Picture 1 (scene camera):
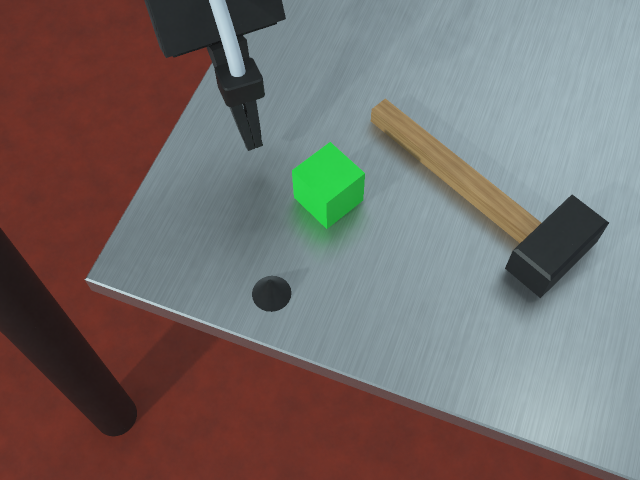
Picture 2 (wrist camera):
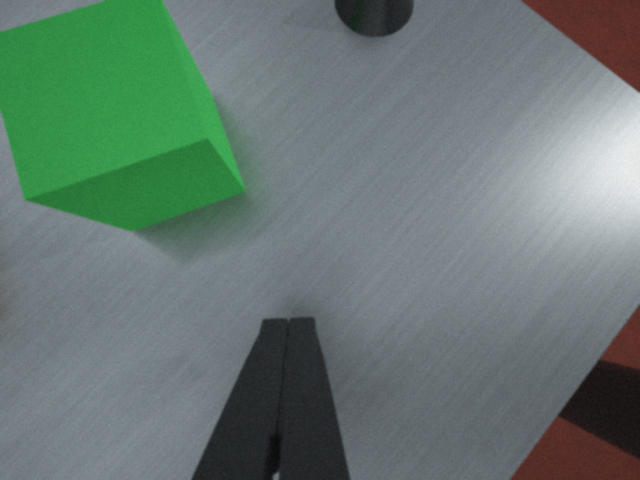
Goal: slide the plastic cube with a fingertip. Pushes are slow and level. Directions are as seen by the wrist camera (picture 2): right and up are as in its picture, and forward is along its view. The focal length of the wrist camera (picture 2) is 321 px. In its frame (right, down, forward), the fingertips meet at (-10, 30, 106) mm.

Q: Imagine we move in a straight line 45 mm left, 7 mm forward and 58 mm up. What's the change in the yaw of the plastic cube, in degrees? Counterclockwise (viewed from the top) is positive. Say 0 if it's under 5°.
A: 0

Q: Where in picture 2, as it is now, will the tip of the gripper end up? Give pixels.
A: (163, 162)

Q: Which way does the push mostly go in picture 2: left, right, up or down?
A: up

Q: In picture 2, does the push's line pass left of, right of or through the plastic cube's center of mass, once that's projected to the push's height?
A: Through it

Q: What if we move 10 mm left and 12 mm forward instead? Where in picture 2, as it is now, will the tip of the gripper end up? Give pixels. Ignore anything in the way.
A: (266, 323)
